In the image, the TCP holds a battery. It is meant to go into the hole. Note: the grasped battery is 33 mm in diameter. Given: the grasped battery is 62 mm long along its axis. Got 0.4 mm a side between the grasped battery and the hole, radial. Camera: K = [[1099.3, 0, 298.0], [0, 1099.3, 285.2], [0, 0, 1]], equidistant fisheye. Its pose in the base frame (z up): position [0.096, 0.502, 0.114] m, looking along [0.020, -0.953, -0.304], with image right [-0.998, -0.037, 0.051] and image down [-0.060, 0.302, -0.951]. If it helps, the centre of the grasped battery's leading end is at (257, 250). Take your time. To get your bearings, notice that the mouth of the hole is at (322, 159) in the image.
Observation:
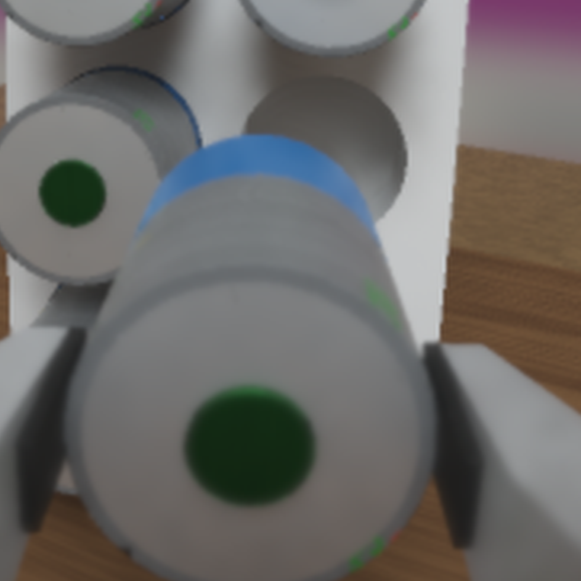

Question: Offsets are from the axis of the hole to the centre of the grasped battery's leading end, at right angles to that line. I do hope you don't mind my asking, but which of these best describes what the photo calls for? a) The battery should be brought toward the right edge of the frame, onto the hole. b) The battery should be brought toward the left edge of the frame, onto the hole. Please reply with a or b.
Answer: a

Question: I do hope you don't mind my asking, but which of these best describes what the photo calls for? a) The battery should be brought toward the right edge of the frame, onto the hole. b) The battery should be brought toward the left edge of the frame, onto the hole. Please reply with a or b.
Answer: a

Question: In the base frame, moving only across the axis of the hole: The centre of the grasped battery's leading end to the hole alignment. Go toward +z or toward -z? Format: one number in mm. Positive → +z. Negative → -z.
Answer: 0.2

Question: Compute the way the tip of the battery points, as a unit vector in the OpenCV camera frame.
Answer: [-0.02, -0.31, 0.95]

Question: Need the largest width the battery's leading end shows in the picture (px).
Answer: 235

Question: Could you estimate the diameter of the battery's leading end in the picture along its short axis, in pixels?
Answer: 225

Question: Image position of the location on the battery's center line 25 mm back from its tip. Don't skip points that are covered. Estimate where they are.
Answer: (255, 309)

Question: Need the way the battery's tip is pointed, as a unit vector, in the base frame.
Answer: [0.06, -1.00, 0.00]

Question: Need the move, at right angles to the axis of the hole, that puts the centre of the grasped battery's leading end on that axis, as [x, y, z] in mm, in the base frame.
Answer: [-7.8, 0.0, 0.2]

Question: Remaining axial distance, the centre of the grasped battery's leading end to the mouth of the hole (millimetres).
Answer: Can't tell exactly from nearly end-on: about 52 to 74 mm. A side view would help.

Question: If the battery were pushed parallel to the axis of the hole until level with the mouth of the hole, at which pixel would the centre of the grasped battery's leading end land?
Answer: (282, 158)

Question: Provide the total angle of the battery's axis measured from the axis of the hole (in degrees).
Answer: 3
